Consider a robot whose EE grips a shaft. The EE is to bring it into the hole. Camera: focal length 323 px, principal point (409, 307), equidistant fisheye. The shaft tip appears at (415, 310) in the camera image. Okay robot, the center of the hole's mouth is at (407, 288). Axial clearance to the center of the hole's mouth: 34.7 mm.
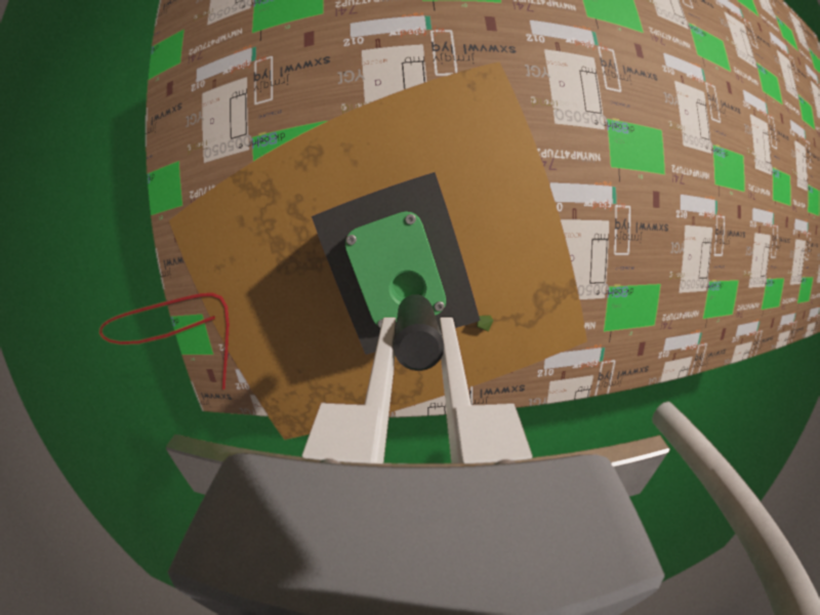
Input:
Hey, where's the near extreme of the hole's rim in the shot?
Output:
(408, 272)
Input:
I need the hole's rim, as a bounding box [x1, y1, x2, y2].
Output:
[391, 272, 424, 304]
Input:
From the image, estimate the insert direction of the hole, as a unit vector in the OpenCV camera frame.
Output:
[0.02, -0.31, 0.95]
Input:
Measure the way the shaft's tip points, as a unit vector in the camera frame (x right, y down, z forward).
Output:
[-0.01, -0.23, 0.97]
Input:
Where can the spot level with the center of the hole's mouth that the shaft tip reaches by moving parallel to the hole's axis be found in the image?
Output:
(415, 292)
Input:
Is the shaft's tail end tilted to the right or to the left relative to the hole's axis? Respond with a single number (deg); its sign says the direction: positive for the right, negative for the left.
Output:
+1.6
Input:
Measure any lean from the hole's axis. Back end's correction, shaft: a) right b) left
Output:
b
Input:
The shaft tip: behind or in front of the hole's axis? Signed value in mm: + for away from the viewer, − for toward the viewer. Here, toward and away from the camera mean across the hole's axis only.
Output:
+2
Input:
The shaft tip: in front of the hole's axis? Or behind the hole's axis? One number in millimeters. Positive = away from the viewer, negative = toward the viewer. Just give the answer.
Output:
+2
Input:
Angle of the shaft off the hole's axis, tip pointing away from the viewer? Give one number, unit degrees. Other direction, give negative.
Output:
+4.8
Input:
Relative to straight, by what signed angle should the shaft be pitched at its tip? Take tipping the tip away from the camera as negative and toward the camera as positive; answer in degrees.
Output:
+4.8°
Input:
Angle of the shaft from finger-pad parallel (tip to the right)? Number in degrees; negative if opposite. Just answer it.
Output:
-1.9
